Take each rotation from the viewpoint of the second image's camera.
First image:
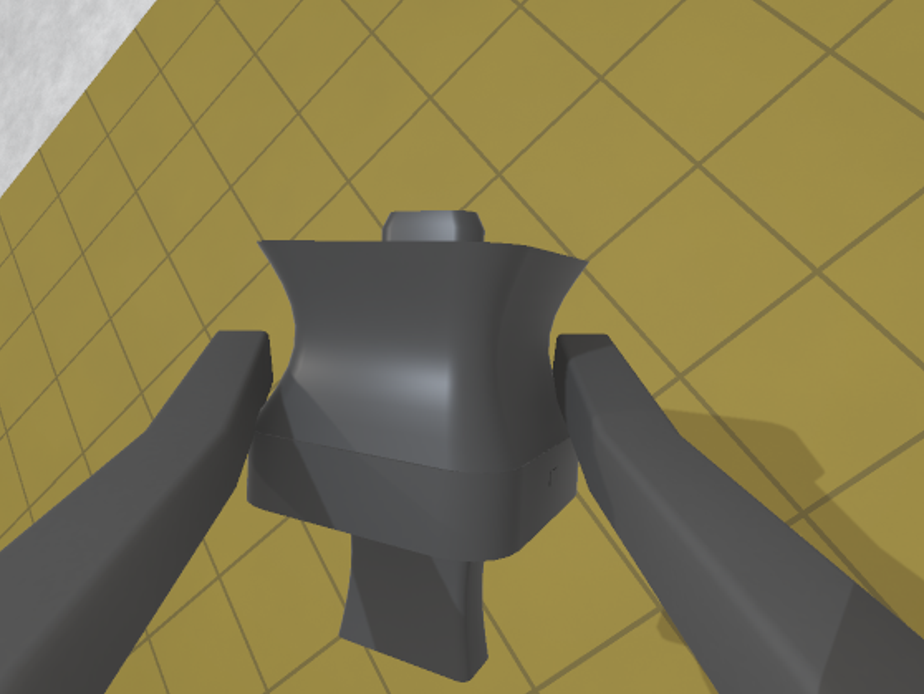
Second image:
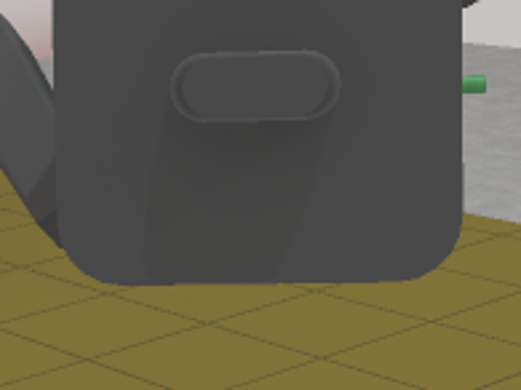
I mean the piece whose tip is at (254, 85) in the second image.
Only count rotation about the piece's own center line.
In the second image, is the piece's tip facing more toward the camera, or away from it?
Toward

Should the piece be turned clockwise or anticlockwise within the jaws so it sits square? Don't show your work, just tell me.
Anticlockwise
